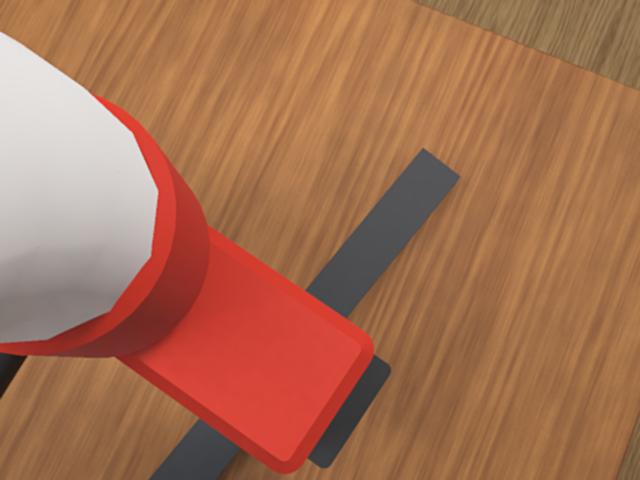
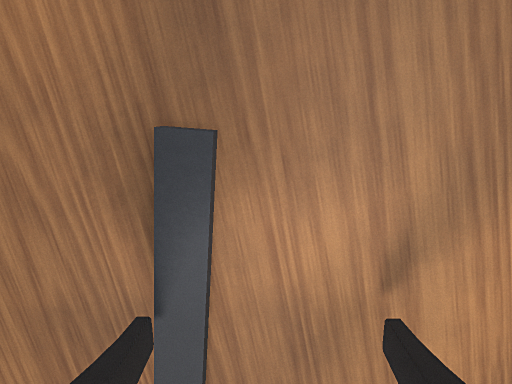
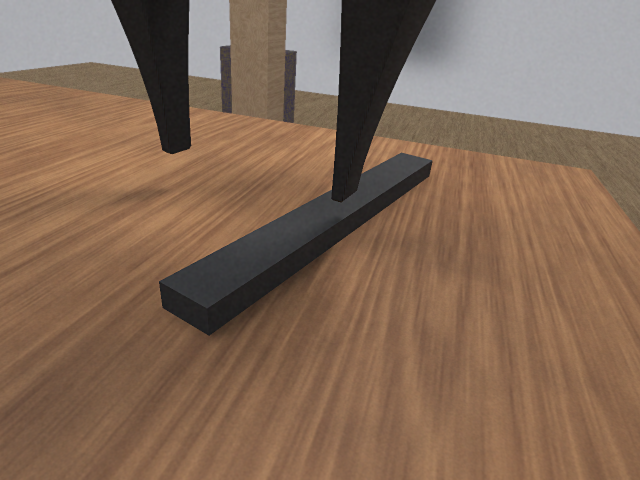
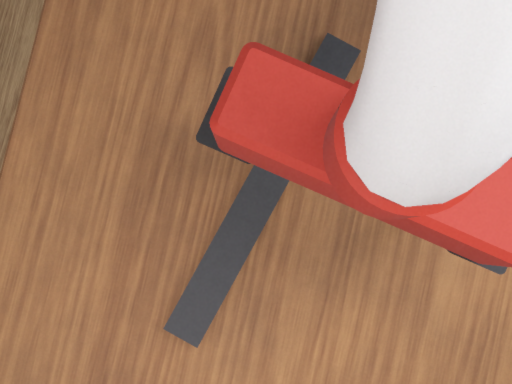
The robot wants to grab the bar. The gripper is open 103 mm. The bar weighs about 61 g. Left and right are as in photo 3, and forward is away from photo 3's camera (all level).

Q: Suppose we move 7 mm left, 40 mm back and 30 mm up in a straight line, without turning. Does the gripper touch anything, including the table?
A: No
